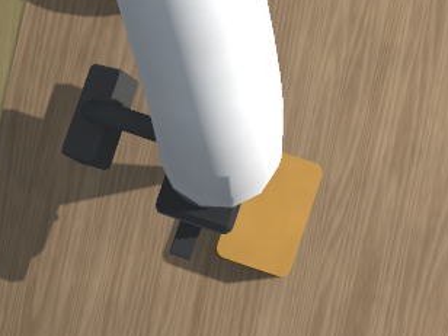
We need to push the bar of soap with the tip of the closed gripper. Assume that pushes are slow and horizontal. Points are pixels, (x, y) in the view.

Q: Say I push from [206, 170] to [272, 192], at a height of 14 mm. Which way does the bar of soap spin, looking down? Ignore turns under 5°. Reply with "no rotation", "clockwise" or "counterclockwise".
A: clockwise
